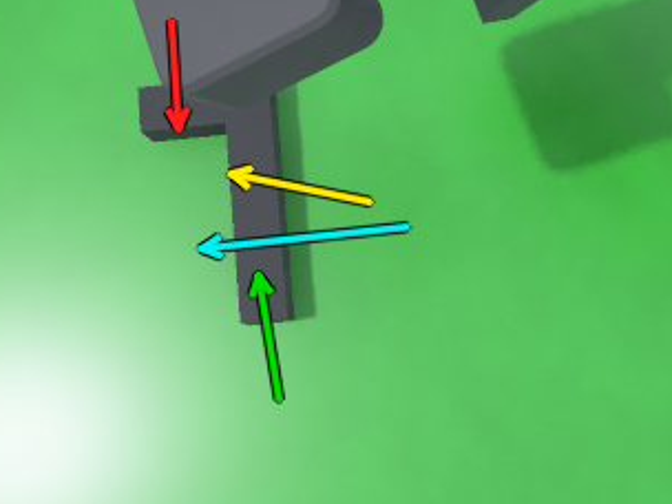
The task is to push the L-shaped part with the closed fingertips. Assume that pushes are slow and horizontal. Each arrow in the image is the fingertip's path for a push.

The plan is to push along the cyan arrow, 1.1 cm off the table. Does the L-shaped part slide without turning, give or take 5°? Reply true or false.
false

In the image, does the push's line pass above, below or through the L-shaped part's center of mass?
Below it

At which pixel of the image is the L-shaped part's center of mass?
(240, 177)

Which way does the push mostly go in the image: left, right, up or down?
left
